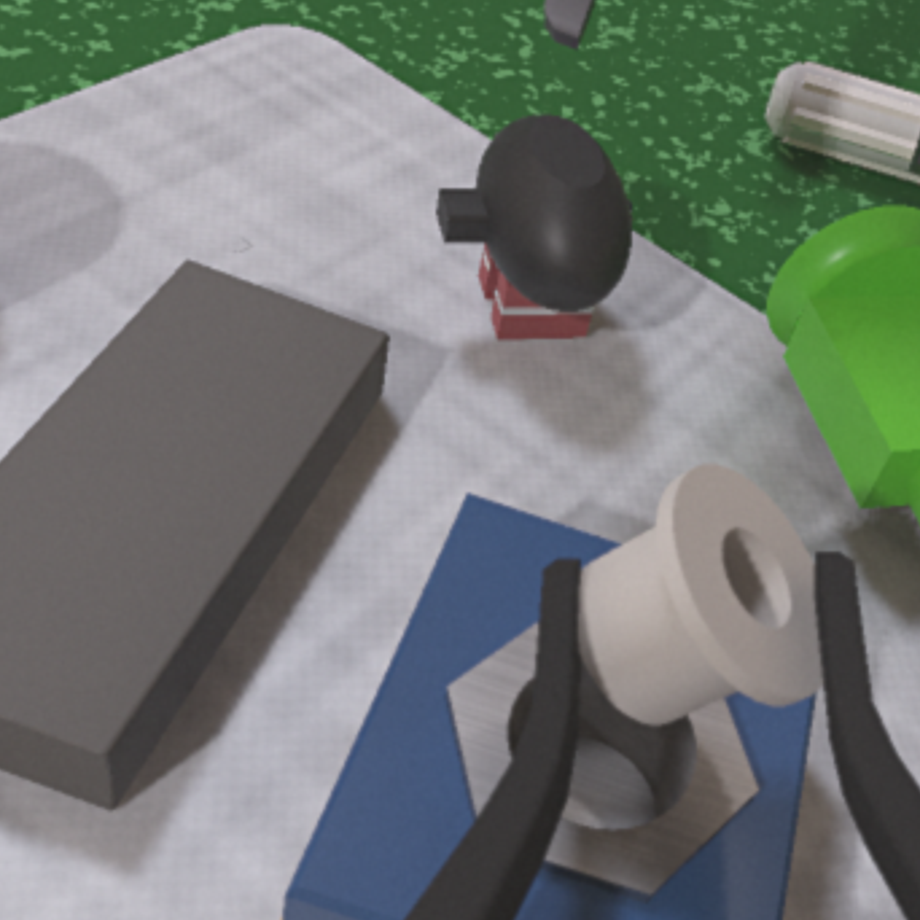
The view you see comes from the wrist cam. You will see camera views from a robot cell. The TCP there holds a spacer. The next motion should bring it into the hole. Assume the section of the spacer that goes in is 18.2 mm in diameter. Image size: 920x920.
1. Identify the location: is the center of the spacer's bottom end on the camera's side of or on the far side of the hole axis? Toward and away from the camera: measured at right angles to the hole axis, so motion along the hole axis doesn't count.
Far side
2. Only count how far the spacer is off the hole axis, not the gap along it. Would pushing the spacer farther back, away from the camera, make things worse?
Yes
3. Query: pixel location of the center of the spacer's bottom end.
(633, 640)
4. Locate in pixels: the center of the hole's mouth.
(603, 738)
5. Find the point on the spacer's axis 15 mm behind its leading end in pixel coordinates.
(745, 583)
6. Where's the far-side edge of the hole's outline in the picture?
(633, 664)
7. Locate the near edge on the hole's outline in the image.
(570, 820)
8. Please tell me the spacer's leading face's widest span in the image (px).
177 px
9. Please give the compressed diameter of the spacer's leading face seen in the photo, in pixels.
102 px
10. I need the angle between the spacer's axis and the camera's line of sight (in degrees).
55°
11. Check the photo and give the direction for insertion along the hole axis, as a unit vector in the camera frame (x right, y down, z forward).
[-0.24, 0.67, 0.71]
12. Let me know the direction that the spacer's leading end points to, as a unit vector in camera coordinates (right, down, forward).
[-0.74, 0.45, 0.51]
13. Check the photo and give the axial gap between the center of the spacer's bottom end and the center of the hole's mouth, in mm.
14.7 mm
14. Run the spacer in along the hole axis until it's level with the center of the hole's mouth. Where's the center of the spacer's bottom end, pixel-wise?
(603, 713)
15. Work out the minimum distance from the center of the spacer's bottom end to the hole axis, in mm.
3.1 mm
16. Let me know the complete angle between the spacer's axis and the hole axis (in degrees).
34°
